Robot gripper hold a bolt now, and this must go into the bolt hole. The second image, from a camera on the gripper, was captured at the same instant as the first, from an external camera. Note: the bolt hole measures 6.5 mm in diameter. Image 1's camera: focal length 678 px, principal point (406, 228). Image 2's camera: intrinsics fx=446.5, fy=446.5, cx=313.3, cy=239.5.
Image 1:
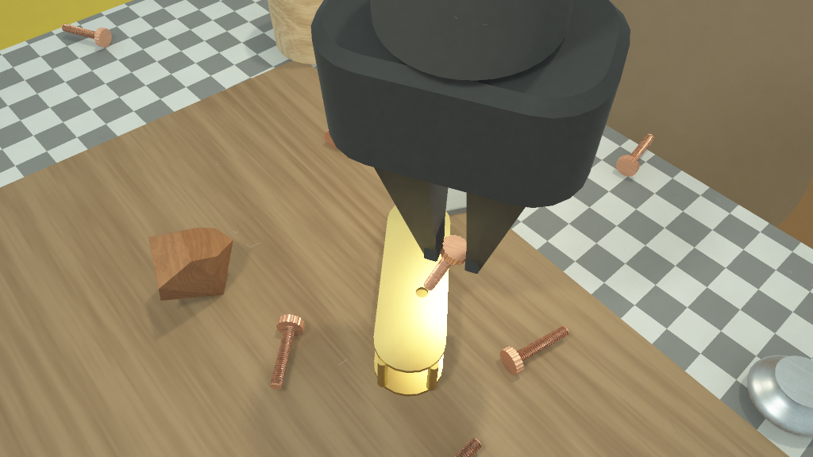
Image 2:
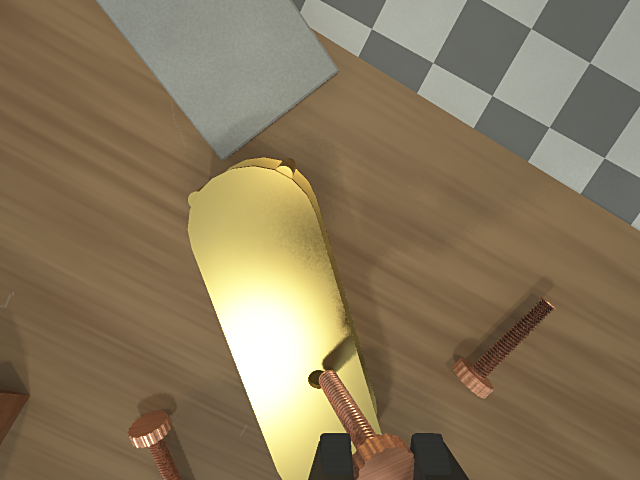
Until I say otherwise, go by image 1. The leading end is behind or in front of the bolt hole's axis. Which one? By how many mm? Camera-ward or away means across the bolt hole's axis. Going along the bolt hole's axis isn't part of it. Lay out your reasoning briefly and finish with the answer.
Image 1: leading end at (428, 285), bolt hole at (421, 292)
Image 2: leading end at (327, 378), bolt hole at (318, 379)
Let g be the gap along the axis, d the offset away from image 1's camera, and s the offset to the right in image 1
s ≈ 3.2 mm
In image 1 it looks 3.6 mm out along the axis: 0.58 g + 0.81 d - 0.01 s = 3.6
In image 2 it looks -0.2 mm out along the axis: 0.55 g - 0.81 d - 0.22 s = -0.2
Solving: g = 3.7 mm, d = 1.9 mm
So: 1.9 mm behind
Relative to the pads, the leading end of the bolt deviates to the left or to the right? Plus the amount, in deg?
18° left
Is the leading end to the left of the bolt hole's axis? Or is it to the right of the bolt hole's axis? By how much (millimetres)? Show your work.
Leading end at (428, 285), bolt hole at (421, 292)
Gap along the axis ≈ 3.6 mm
Pushed straight in, it lands at (428, 289)
Its miss has a component of 6.3 px to the right
Scale that way ≈ 1.93 px/mm
Offset = 6.3 / 1.93 = 3.3 mm
So: 3.3 mm right
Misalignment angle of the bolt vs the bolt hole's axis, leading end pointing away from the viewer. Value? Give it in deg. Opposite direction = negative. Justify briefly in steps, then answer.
Leading end at (428, 285)
30 mm back along its center line: (450, 256)
If it were straight, that would be at (432, 248)
The difference has a component of 3.8 px toward the viewer
At about 1.62 px/mm, that's 3.8 / 1.62 = 2.3 mm
Its back end leans asin(2.3 / 30) = 4° that way, so its leading end points away from the viewer
So: 4
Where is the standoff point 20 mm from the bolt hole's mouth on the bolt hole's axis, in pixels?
(423, 268)
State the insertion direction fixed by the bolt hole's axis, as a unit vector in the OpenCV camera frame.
[-0.03, 0.66, 0.75]
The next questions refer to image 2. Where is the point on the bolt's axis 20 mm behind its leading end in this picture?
(354, 422)
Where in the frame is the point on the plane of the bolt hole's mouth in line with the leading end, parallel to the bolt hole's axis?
(327, 371)
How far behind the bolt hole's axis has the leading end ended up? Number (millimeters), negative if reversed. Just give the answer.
-2.6
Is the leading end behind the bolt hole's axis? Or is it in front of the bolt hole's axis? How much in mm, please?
2.6 mm in front
